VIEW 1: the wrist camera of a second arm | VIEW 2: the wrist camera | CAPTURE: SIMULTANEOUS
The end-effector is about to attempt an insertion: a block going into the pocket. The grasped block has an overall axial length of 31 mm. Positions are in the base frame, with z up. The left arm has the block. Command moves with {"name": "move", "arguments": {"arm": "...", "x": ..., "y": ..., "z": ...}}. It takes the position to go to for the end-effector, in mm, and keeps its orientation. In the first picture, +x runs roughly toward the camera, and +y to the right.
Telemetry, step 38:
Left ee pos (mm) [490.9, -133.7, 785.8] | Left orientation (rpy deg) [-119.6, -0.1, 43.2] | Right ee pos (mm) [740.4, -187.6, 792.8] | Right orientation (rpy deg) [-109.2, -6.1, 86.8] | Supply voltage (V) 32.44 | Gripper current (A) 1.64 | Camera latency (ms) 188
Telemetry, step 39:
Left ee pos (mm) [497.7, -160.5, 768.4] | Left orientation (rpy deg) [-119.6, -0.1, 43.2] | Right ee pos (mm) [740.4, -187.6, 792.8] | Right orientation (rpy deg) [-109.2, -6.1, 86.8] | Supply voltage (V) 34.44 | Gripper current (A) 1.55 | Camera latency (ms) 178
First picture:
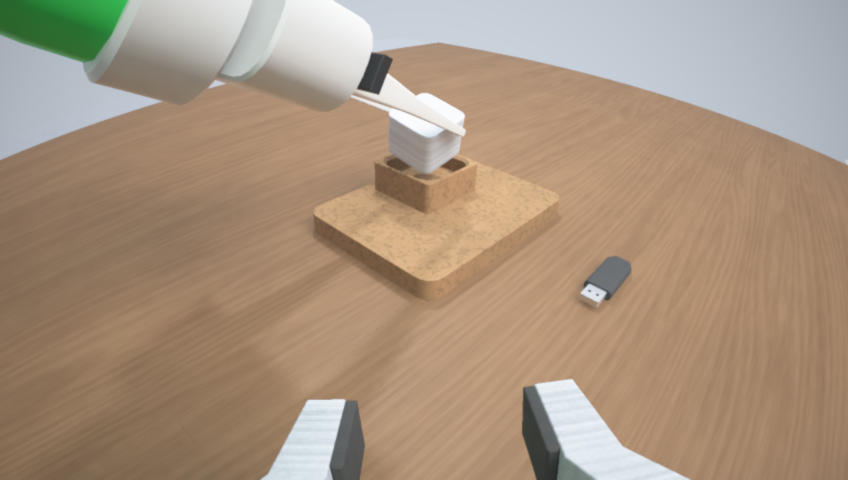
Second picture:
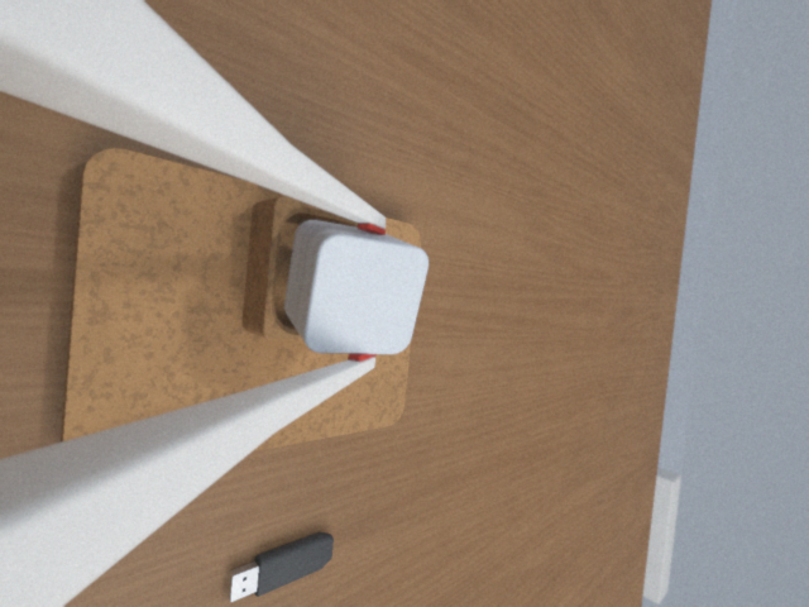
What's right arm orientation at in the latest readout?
[-109.2, -6.1, 86.8]
